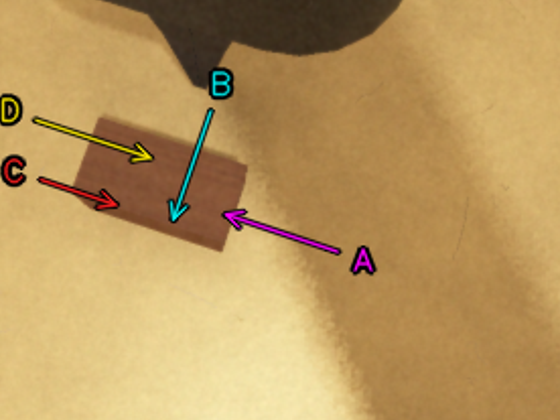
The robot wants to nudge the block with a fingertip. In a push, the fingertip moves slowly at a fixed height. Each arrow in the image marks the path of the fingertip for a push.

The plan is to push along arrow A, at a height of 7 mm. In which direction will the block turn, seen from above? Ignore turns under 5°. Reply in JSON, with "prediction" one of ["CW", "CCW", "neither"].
{"prediction": "neither"}
